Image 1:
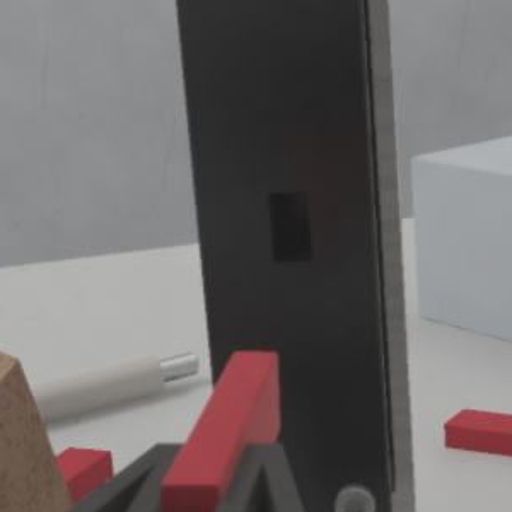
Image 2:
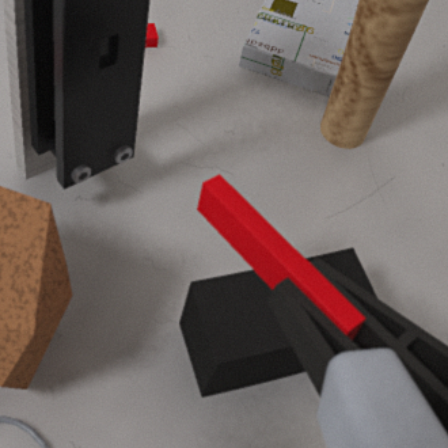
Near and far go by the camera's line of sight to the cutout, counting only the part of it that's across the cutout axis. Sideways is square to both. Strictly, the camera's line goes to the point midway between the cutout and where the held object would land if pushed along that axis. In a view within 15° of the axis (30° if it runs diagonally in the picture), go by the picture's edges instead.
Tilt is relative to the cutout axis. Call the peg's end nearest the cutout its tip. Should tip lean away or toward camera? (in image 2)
toward

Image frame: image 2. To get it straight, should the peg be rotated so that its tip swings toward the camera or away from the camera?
Toward the camera

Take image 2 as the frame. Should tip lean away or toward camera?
toward

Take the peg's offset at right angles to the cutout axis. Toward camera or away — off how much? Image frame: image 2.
8.1 mm away from the camera.

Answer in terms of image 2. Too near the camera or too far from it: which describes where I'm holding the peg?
Too far from it.

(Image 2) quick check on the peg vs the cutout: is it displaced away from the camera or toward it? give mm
away from the camera, 8.1 mm

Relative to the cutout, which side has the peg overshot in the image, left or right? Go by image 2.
Left

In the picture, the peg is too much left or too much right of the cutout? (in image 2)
Too much left

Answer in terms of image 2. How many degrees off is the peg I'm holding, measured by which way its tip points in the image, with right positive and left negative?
-2°

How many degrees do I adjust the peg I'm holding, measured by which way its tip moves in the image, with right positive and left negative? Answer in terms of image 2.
2°

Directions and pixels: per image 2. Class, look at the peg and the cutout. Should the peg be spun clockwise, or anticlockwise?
anticlockwise

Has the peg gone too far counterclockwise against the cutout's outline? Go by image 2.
No
